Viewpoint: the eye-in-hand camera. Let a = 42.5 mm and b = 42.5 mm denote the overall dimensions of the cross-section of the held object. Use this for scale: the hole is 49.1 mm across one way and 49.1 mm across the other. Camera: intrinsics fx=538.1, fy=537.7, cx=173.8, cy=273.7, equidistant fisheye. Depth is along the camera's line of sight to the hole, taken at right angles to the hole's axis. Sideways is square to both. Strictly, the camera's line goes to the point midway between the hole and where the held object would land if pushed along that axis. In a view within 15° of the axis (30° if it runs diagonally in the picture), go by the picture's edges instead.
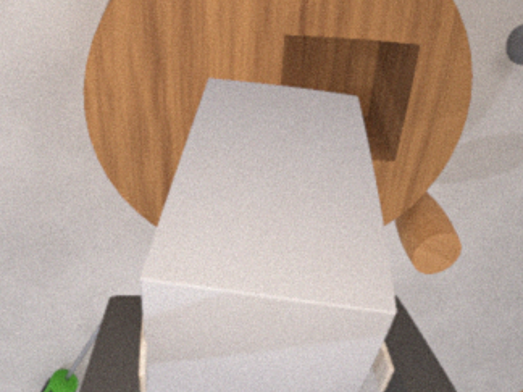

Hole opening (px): (346, 102)
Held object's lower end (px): (276, 149)
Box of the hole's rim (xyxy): [274, 34, 420, 161]
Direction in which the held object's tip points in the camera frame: [0.19, -0.69, 0.70]
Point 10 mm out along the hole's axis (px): (353, 114)
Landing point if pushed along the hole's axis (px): (261, 103)
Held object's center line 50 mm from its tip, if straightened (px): (307, 261)
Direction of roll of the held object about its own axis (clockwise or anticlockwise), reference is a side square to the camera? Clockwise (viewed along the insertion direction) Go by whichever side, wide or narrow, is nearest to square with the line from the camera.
Clockwise
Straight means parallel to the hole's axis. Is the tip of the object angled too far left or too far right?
Too far right
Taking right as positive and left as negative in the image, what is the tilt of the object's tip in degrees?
10°
